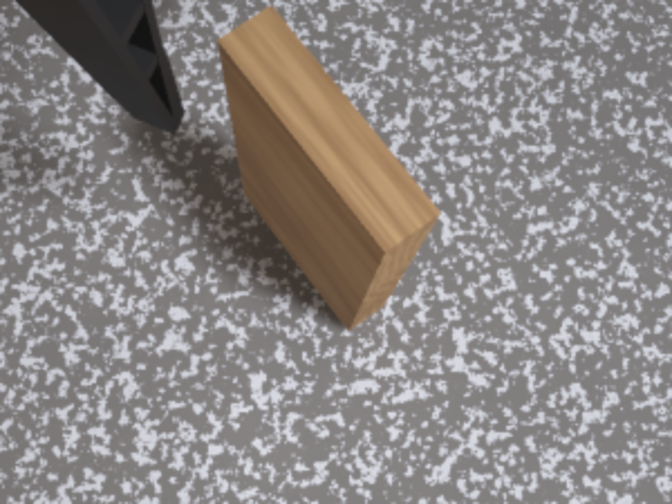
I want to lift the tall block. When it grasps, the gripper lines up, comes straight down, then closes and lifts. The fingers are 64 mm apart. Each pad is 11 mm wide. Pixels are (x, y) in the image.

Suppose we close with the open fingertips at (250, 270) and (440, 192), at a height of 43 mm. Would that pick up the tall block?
Yes.
